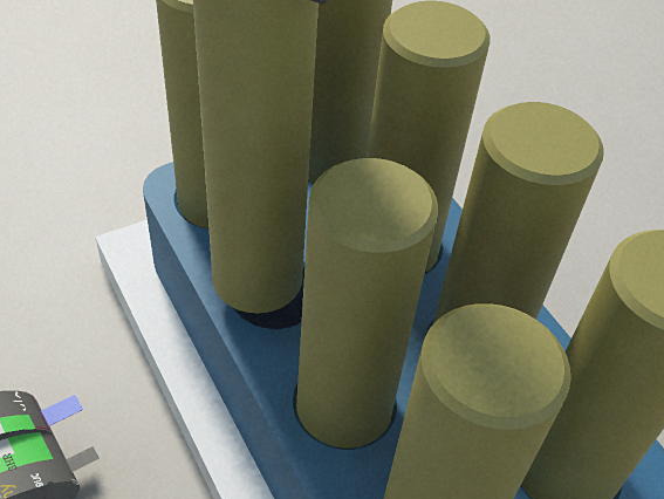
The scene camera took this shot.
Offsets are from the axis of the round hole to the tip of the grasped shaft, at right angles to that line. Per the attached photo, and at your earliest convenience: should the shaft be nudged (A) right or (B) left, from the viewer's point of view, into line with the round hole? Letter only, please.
A
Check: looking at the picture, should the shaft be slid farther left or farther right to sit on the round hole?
Farther right
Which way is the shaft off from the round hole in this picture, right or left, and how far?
Left, 4.9 mm
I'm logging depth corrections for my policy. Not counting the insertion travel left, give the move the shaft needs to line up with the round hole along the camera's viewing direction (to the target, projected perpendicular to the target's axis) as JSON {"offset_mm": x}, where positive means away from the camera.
{"offset_mm": 1.0}
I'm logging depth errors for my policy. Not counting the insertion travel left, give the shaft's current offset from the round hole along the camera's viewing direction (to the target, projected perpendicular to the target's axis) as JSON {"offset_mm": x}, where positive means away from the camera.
{"offset_mm": -1.0}
